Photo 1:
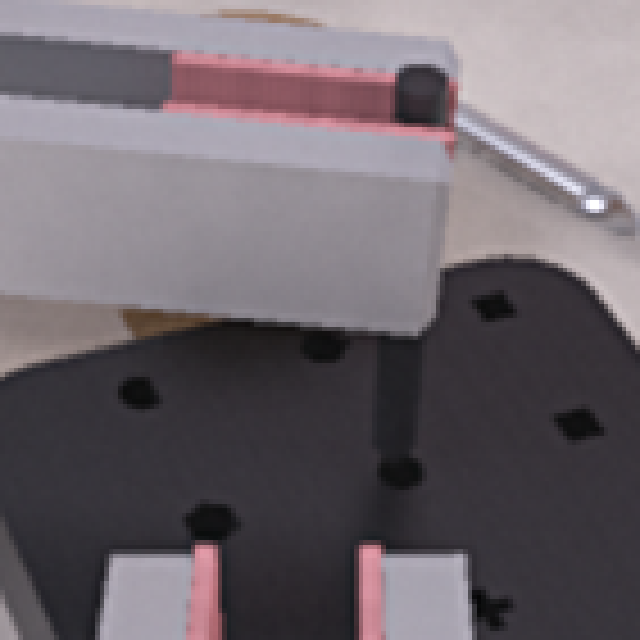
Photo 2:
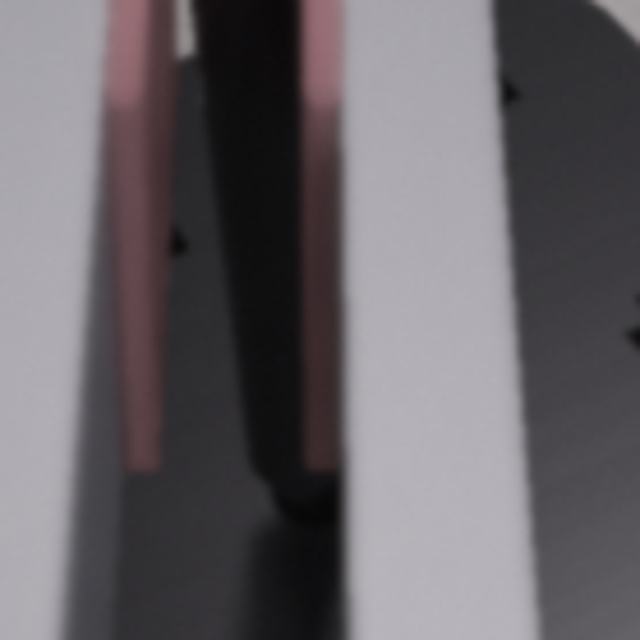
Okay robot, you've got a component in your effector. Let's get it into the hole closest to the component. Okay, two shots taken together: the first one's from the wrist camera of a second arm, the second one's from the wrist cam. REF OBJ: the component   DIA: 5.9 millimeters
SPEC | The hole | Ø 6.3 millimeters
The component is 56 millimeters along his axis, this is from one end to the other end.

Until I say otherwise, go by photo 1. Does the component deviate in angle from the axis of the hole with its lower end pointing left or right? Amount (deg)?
1.3 degrees right
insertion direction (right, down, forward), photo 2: [0.09, 0.81, 0.58]

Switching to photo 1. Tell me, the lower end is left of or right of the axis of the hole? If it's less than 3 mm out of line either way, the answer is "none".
none

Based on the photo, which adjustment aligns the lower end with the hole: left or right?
right
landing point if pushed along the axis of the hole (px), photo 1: x=391, y=464

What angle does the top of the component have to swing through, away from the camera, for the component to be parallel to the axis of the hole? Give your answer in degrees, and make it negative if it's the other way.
0.8
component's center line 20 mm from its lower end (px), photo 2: x=274, y=245
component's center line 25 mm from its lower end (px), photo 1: x=404, y=307
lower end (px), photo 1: x=392, y=460
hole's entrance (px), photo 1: x=400, y=471
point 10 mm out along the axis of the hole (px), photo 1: x=407, y=413
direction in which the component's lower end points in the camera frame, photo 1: [-0.04, 0.65, 0.76]
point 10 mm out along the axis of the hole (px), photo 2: x=307, y=365
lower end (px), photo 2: x=302, y=494
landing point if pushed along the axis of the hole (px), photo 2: x=304, y=504

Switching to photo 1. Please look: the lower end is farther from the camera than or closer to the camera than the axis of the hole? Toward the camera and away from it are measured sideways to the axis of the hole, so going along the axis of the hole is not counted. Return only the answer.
farther

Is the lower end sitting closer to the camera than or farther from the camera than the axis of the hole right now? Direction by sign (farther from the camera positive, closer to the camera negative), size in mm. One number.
1
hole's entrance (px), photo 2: x=323, y=487
